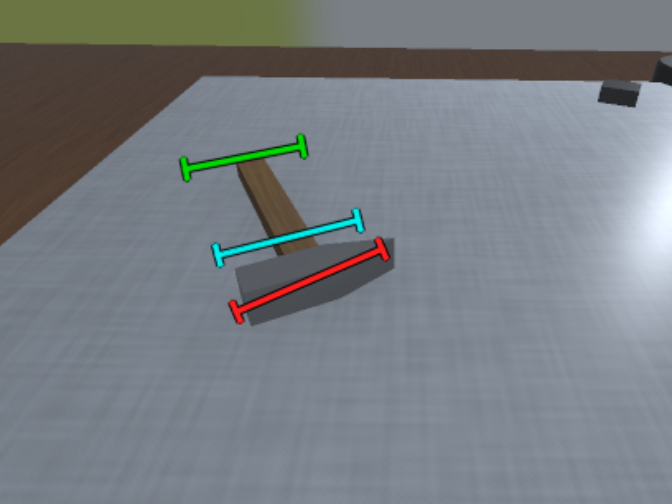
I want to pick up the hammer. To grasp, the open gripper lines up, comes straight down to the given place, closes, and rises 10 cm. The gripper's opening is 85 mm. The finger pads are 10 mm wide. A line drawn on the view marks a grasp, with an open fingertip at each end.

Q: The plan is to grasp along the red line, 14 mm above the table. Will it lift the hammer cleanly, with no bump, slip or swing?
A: No
